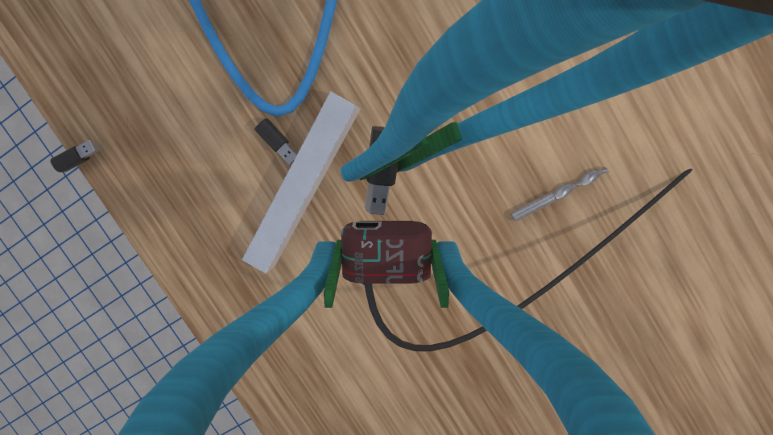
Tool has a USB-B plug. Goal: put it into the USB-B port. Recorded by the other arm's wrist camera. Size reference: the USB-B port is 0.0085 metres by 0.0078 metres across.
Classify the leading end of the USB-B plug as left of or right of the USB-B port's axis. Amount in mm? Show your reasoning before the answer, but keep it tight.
Tip at [375, 211], USB-B port at [366, 225]
Gap along the axis ≈ 3.4 mm
Pushed straight in, it lands at [375, 219]
Its miss has a component of 8.9 px right
Scale that way ≈ 2.63 px/mm
Offset = 8.9 / 2.63 = 3.4 mm
Answer: right, 3.4 mm

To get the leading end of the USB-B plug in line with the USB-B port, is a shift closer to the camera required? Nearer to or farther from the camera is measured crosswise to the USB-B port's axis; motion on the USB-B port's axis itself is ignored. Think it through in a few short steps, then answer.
Tip at [375, 211], USB-B port at [366, 225]
Gap along the axis ≈ 3.4 mm
Pushed straight in, it lands at [375, 219]
Its miss has a component of 5.4 px farther from the camera
Scale that way ≈ 0.73 px/mm
Offset = 5.4 / 0.73 = 7.4 mm
Answer: yes
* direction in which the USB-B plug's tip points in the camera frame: [-0.14, 0.93, 0.33]
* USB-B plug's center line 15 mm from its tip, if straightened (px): [375, 173]
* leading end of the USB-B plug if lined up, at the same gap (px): [366, 216]
